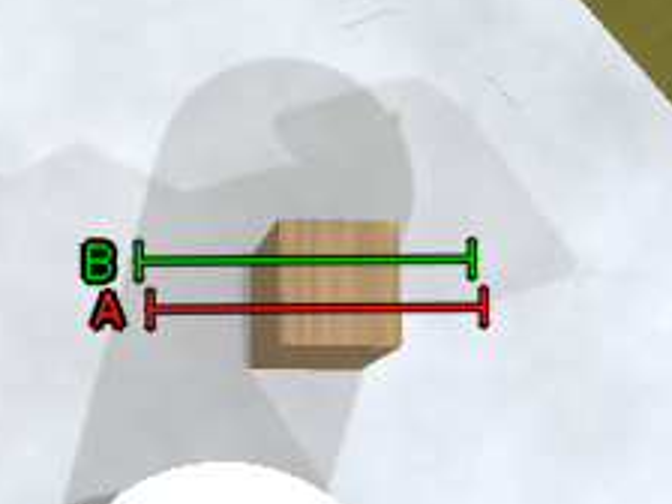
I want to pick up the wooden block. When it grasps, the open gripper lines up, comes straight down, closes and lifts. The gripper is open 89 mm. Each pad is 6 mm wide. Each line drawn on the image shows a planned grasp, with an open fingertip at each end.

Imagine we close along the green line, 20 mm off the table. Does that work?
Yes
